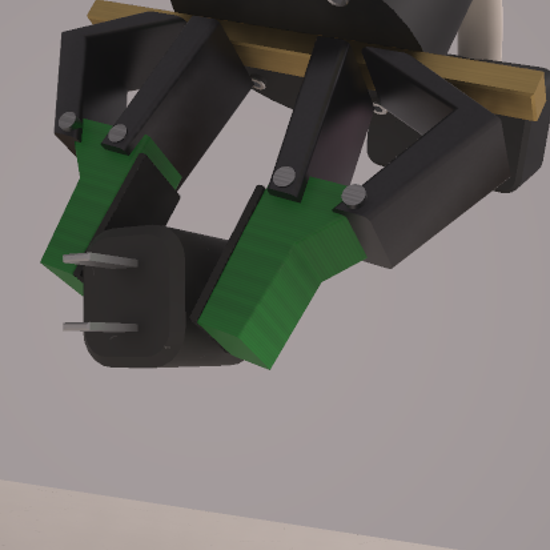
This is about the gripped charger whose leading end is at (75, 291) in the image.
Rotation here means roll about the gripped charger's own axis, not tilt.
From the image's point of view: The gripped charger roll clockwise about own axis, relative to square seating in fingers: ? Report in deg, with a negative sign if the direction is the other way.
-19

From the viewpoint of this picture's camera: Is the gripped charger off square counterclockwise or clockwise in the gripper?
counterclockwise

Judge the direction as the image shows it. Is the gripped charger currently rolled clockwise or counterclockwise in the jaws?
counterclockwise
